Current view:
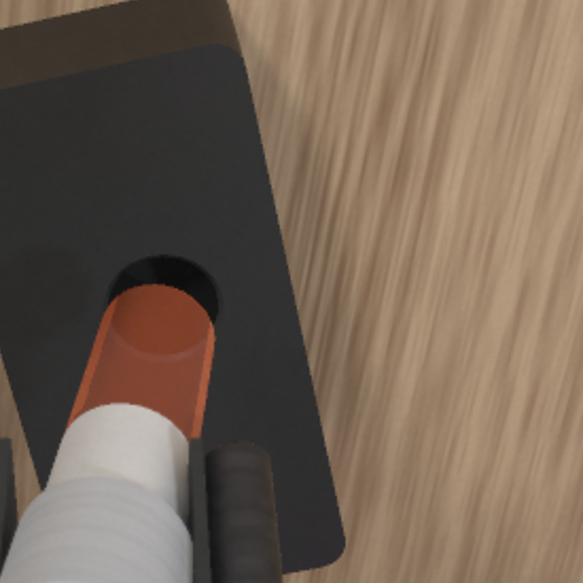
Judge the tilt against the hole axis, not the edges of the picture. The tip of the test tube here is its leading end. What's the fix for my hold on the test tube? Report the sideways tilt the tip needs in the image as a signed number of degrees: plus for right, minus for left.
-8°
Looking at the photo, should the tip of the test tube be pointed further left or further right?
It should be pointed further left.
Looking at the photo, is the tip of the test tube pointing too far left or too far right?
It's pointing too far right.
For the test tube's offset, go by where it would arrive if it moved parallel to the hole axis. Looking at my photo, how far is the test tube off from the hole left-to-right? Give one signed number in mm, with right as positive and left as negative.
-0.9 mm
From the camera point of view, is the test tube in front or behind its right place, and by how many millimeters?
In front, 17.9 mm
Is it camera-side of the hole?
Yes.
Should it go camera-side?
No.
